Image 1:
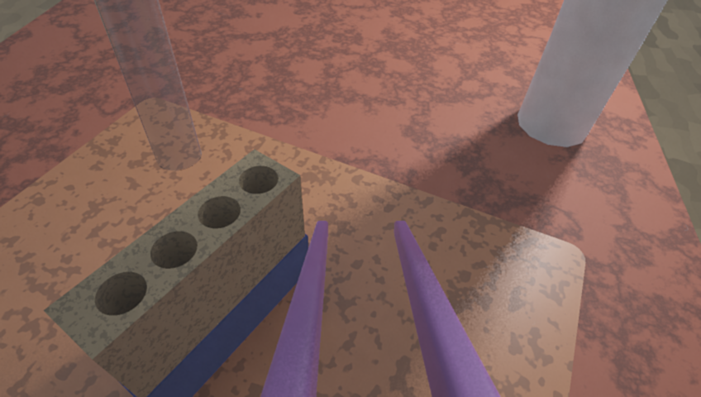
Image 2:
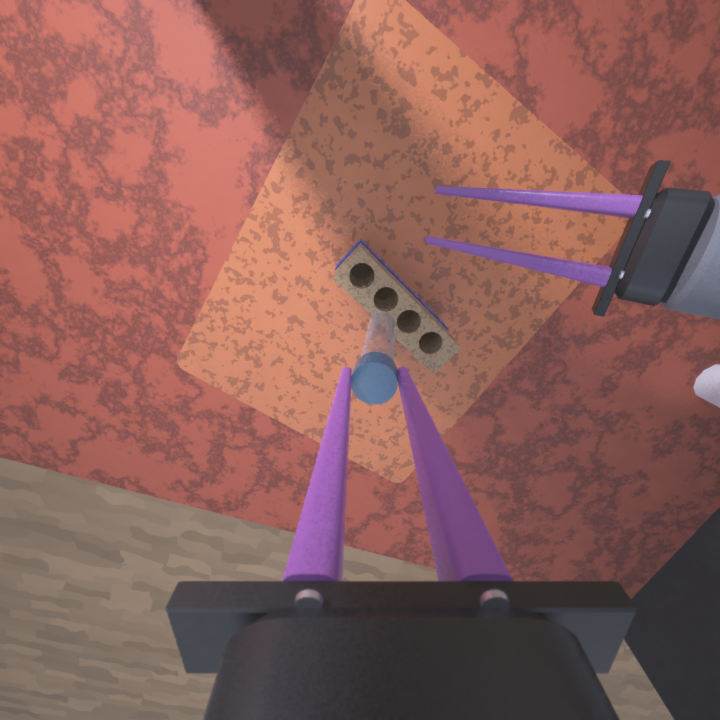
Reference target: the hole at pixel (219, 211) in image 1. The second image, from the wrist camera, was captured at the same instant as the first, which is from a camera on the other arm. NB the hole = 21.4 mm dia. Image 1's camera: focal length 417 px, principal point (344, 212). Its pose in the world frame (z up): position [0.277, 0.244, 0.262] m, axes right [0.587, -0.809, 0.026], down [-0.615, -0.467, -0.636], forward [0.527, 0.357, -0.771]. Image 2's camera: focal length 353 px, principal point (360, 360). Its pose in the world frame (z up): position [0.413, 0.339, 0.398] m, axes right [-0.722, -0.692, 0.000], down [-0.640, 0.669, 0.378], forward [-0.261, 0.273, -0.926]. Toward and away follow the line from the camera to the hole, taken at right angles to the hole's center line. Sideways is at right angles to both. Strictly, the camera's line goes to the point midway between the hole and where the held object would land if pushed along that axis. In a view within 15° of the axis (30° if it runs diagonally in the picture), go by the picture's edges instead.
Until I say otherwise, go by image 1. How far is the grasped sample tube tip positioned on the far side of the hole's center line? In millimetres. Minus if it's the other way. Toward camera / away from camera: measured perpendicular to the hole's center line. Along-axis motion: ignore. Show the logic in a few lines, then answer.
Image 1: tip at (179, 158), hole at (219, 211)
Image 2: tip at (381, 322), hole at (385, 299)
Let g be the gap along the axis, d the offset away from image 1's camera, and s the offset to the right in image 1
s ≈ -8.9 mm
In image 1 it looks 28.1 mm out along the axis: 0.67 g + 0.75 d + 0.02 s = 28.1
In image 2 it looks -8.3 mm across the axis (right is positive): -1.0 d + 0.02 s = -8.3
Solving: g = 33.1 mm, d = 8.1 mm
Final answer: 8.1
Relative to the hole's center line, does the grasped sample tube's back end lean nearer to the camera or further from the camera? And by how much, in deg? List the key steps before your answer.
If it were straight, the grasped sample tube would be seen about 50° from end-on
It's seen about 55° from end-on
Its back end leans 55 - 50 = 5° further from the camera, so its tip points nearer to the camera
Final answer: 5 degrees further
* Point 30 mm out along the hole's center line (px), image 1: (205, 169)
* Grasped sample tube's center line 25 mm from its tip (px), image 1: (163, 109)
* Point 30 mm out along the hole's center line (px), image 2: (388, 307)
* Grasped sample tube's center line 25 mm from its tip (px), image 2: (380, 332)
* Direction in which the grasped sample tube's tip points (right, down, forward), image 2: [0.09, -0.38, 0.92]
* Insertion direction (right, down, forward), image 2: [0.00, -0.38, 0.93]
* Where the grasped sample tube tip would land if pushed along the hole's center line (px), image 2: (379, 311)
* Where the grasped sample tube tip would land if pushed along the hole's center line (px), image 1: (197, 206)
